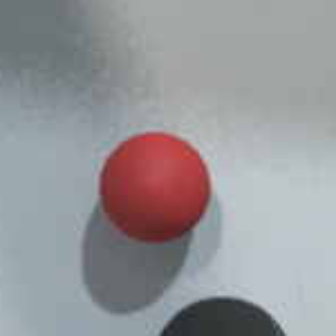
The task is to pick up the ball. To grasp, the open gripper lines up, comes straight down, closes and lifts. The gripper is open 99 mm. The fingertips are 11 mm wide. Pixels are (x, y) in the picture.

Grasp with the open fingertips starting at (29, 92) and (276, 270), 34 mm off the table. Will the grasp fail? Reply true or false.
true
